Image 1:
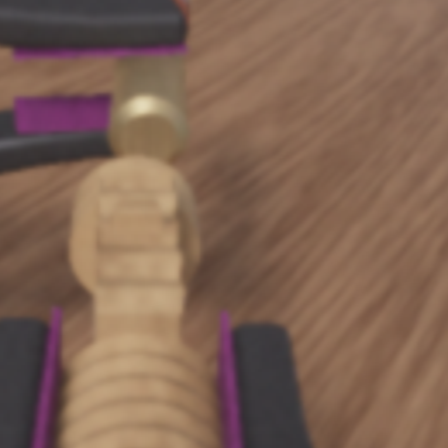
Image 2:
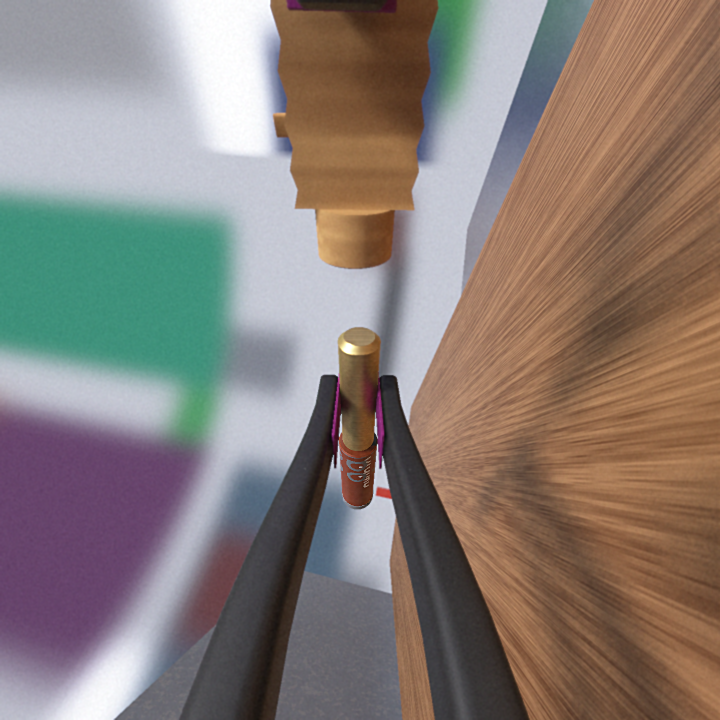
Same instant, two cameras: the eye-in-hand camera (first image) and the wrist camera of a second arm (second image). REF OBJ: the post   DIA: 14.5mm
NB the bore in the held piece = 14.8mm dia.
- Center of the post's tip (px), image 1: (148, 139)
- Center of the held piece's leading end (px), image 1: (134, 211)
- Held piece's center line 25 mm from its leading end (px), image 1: (136, 302)
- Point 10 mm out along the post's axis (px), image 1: (148, 165)
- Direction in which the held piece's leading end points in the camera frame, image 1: [-0.01, -0.54, 0.84]
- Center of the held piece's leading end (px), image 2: (355, 254)
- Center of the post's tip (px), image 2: (359, 336)
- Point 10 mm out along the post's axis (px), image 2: (359, 310)
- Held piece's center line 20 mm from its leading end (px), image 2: (354, 164)
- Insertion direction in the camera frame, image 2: [-0.01, 0.74, 0.67]
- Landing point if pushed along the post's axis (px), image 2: (355, 339)
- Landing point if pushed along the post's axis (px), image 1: (137, 132)

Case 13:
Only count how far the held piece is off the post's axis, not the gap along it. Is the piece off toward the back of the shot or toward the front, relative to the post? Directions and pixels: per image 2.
Toward the front

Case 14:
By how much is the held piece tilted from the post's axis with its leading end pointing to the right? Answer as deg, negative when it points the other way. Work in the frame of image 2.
0

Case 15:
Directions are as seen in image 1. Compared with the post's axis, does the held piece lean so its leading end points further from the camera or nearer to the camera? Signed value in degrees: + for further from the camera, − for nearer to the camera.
0
